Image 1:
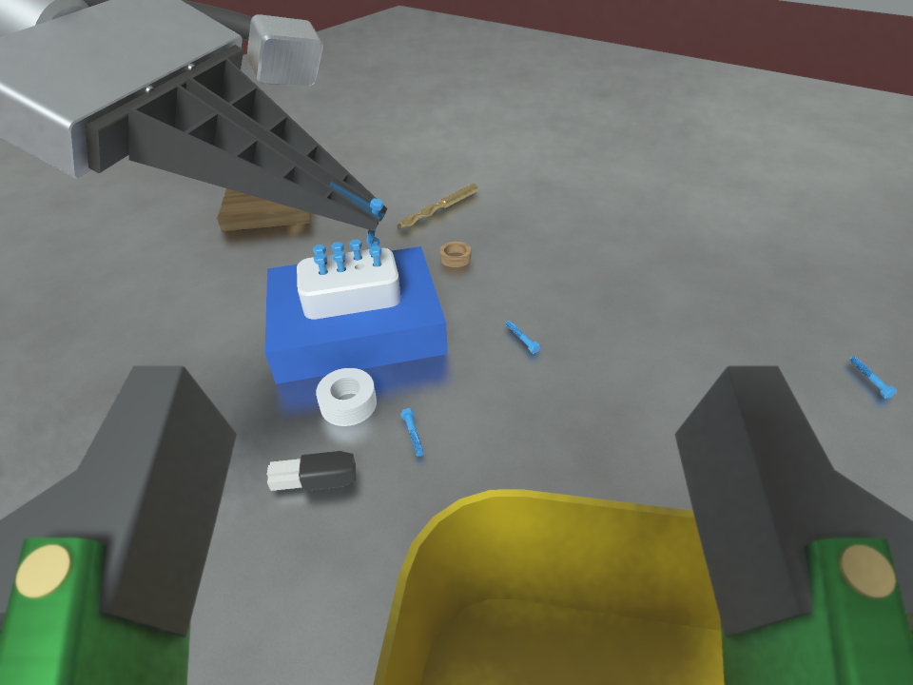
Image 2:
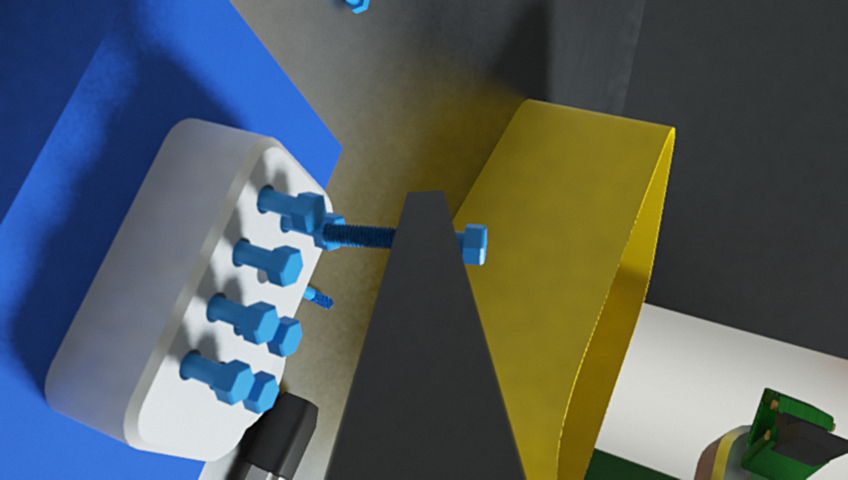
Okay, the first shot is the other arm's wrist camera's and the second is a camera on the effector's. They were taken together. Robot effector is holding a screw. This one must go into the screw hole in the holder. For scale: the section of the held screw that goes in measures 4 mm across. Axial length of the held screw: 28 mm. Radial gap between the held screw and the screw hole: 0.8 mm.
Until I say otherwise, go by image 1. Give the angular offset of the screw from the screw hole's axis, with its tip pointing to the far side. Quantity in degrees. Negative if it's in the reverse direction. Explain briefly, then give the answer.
Tip at [369, 241]
20 mm back along its center line: [374, 213]
If it were straight, that would be at [365, 211]
The difference has a component of 2.6 px to the near side
At about 0.93 px/mm, that's 2.6 / 0.93 = 2.8 mm
Its tail end leans asin(2.8 / 20) = 8° that way, so its tip points to the far side
Answer: 8

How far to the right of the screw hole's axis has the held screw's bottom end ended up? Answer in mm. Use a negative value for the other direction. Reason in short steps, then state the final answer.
Tip at [369, 241], screw hole at [359, 266]
Gap along the axis ≈ 11.7 mm
Pushed straight in, it lands at [372, 258]
Its miss has a component of 13.9 px right
Scale that way ≈ 1.73 px/mm
Offset = 13.9 / 1.73 = 8.0 mm
Answer: 8.0

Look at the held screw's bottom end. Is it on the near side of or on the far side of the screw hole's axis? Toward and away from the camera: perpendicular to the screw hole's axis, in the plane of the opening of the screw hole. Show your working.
Image 1: tip at [369, 241], screw hole at [359, 266]
Image 2: tip at [324, 233], screw hole at [265, 269]
Let g be the gap along the axis, d the offset away from image 1's camera, and s the offset to the right in image 1
s ≈ 8.1 mm
In image 1 it looks 13.1 mm out along the axis: 0.82 g + 0.57 d - 0.01 s = 13.1
In image 2 it looks 7.5 mm out along the axis: 0.85 g - 0.52 d + 0.1 s = 7.5
Solving: g = 11.7 mm, d = 6.3 mm
Answer: far side

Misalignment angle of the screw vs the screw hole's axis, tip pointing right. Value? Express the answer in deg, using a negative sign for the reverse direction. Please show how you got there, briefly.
Tip at [369, 241]
20 mm back along its center line: [374, 213]
If it were straight, that would be at [365, 211]
The difference has a component of 9.1 px right
At about 1.83 px/mm, that's 9.1 / 1.83 = 5.0 mm
Its tail end leans asin(5.0 / 20) = 14° that way, so its tip points left
Answer: -14
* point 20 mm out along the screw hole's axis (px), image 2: [359, 299]
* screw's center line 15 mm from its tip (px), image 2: [408, 239]
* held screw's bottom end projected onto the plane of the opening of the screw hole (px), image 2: [268, 217]

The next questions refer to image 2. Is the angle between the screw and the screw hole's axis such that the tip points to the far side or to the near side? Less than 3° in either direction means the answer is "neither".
near side

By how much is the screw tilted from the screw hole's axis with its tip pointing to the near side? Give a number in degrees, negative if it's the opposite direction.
11
